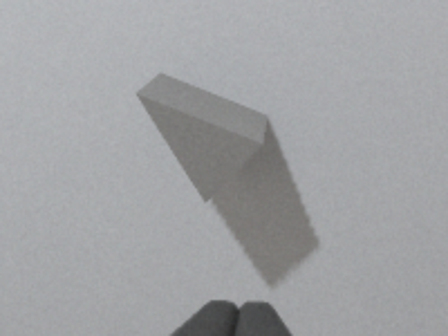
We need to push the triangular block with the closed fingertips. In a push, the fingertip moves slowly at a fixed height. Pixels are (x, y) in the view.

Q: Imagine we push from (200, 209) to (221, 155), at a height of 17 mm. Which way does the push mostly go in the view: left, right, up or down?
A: up

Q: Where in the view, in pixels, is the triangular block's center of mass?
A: (208, 132)

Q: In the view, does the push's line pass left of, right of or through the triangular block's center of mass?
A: Right of it

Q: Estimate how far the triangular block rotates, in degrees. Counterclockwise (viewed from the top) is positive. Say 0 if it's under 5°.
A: 27
